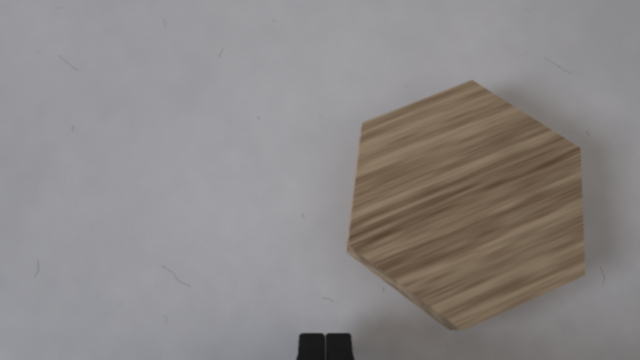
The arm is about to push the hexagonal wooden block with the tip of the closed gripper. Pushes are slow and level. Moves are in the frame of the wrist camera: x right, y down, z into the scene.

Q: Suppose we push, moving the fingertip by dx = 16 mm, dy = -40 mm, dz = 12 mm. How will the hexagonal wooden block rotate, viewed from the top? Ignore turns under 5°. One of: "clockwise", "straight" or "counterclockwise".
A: clockwise

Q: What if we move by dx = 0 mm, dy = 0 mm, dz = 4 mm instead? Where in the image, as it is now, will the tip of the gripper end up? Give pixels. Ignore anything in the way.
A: (325, 347)
